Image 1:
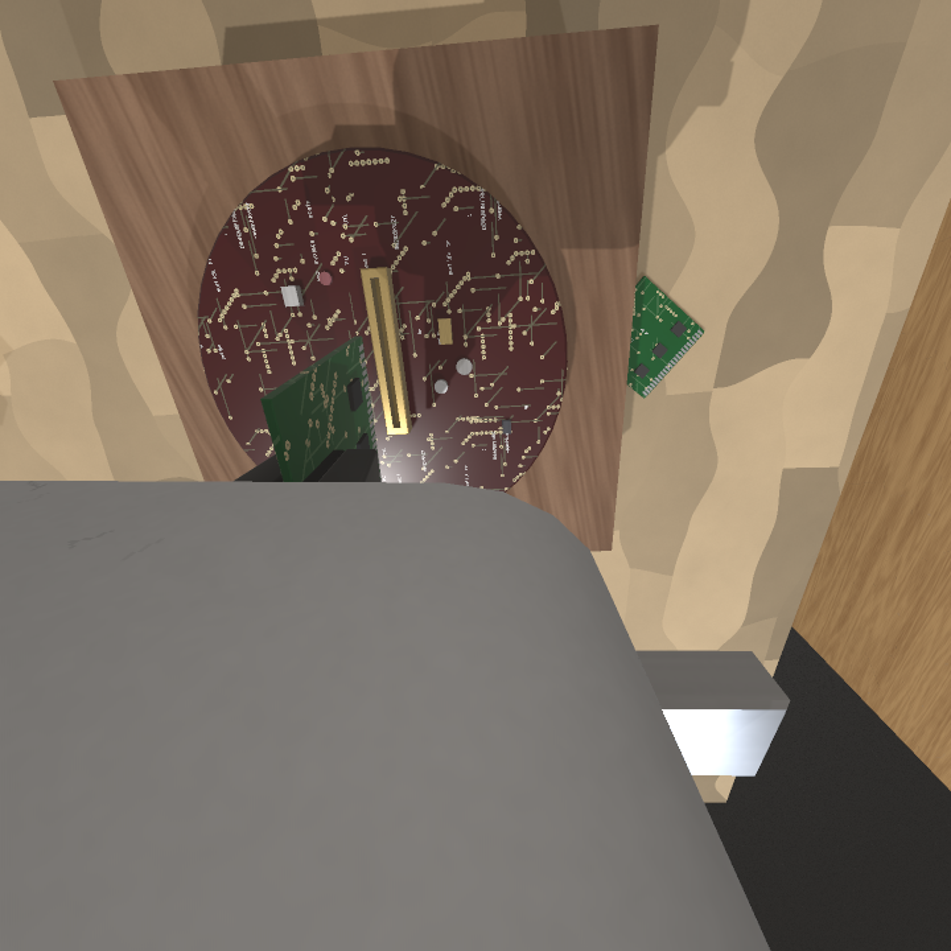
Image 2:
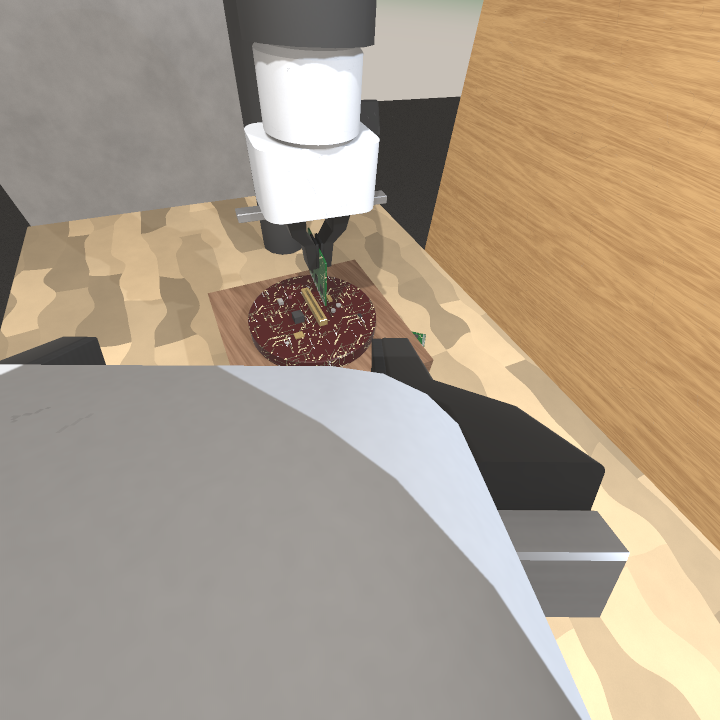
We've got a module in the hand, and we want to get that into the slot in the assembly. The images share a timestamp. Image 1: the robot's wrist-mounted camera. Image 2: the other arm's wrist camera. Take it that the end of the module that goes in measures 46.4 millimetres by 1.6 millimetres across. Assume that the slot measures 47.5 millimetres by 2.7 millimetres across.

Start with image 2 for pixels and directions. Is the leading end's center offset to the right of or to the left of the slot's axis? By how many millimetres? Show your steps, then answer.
Leading end at (317, 288), slot at (313, 303)
Gap along the axis ≈ 29.2 mm
Pushed straight in, it lands at (318, 311)
Its miss has a component of 4.5 px to the right
Scale that way ≈ 1.01 px/mm
Offset = 4.5 / 1.01 = 4.5 mm
Final answer: 4.5 mm right

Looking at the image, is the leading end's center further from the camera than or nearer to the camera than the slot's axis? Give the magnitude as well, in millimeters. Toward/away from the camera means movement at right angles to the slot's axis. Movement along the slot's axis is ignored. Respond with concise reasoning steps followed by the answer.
Image 2: leading end at (317, 288), slot at (313, 303)
Image 1: leading end at (371, 424), slot at (386, 358)
Let g be the gap along the axis, d the offset away from image 2's camera, and s the offset to the right in image 2
s ≈ 4.5 mm
In image 2 it looks 13.5 mm out along the axis: 0.75 g + 0.66 d - 0.01 s = 13.5
In image 1 it looks 13.2 mm out along the axis: 0.25 g - 0.69 d - 0.68 s = 13.2
Solving: g = 29.4 mm, d = -12.9 mm
Final answer: 12.9 mm nearer

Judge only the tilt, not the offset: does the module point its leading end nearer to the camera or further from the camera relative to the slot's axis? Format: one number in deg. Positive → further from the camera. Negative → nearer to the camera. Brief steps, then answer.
Leading end at (317, 288)
20 mm back along its center line: (317, 271)
If it were straight, that would be at (316, 270)
The difference has a component of 1.4 px nearer to the camera
At about 0.69 px/mm, that's 1.4 / 0.69 = 2.0 mm
Its tail end leans asin(2.0 / 20) = 6° that way, so its leading end points further from the camera
Final answer: 6

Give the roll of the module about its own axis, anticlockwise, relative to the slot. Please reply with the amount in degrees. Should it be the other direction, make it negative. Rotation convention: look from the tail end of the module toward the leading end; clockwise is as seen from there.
-4
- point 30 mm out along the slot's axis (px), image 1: (361, 373)
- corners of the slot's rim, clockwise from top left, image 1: (369, 277), (378, 277), (400, 427), (393, 428)
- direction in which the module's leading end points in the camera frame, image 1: [0.02, -0.49, 0.87]
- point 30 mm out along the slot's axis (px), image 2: (312, 278)
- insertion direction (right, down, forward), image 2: [-0.06, 0.63, 0.77]
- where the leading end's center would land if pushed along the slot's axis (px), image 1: (392, 399)
